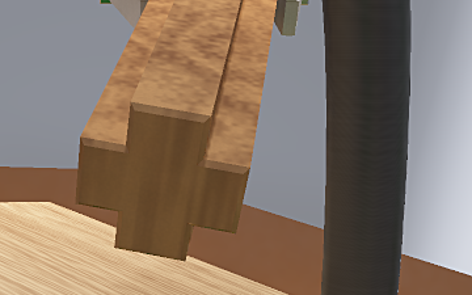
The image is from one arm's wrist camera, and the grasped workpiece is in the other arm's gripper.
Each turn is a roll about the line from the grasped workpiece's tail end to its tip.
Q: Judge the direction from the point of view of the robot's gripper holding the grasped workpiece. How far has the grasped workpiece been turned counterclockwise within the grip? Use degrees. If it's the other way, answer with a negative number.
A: +5
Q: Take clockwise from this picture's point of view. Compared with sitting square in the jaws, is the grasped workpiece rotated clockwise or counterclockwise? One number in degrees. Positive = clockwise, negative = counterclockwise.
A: +5
